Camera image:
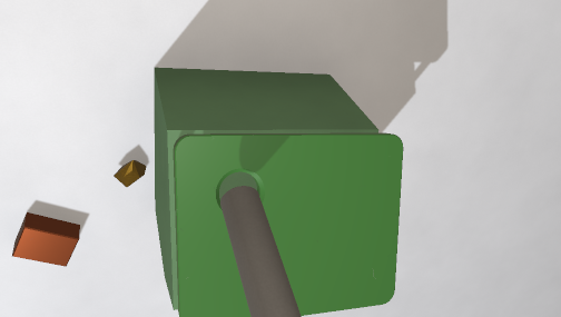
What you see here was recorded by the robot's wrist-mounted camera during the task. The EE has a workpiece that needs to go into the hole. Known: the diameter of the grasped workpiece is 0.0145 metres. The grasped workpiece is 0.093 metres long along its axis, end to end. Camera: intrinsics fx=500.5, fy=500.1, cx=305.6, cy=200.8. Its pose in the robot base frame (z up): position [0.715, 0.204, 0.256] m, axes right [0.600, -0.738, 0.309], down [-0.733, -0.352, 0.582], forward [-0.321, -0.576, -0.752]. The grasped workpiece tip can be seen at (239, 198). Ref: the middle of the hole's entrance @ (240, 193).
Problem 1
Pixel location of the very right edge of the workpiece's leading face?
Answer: (255, 196)

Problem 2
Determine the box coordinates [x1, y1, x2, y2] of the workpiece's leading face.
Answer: [222, 186, 255, 209]

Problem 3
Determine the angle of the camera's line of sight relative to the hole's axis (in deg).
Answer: 17

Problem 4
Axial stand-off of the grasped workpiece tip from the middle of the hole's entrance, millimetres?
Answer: 11.6 mm

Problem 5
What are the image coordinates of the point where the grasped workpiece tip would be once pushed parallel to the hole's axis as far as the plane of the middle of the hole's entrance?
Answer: (232, 192)

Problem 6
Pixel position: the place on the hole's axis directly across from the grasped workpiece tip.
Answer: (247, 199)

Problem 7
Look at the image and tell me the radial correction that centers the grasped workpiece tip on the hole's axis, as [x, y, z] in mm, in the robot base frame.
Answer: [1.2, -3.0, 0.2]

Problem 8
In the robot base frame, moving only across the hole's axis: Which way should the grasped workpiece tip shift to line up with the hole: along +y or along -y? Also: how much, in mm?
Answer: 3.0 mm -y

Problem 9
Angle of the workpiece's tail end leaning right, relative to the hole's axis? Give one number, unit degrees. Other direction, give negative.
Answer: 1

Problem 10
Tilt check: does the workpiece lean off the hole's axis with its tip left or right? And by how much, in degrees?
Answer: 1° left

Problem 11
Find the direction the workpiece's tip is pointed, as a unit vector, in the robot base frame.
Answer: [0.14, 0.11, -0.98]

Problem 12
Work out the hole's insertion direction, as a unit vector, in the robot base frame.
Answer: [-0.36, -0.20, -0.91]

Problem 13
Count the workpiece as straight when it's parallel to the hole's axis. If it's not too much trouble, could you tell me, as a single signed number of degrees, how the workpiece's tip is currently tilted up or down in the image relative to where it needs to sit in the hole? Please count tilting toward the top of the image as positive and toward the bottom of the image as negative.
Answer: +34°

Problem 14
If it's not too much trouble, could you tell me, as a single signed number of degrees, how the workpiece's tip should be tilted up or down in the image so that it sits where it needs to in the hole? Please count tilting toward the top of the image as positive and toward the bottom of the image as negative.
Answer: -34°

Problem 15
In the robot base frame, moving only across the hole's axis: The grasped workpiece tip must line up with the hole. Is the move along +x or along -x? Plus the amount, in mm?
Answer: 1.2 mm +x

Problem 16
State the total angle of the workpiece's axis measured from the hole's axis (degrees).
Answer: 34
